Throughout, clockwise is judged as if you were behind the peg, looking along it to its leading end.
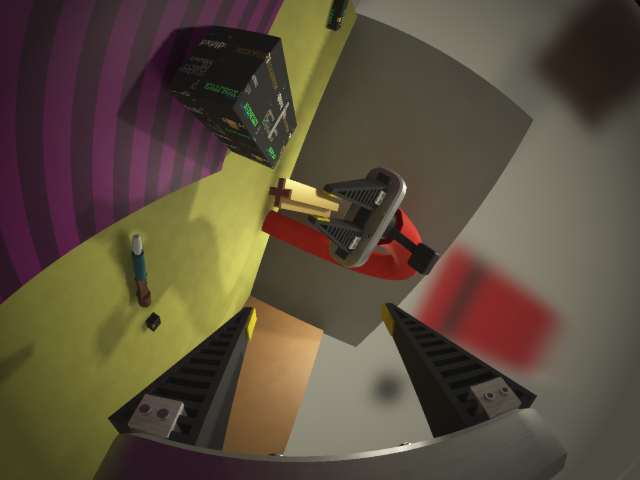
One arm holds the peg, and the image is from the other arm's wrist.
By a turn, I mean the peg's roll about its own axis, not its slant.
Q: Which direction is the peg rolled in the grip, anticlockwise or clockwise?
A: Clockwise
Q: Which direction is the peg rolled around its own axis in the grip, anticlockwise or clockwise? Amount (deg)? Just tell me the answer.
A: Clockwise, 19°
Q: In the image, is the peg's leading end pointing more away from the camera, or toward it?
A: Toward
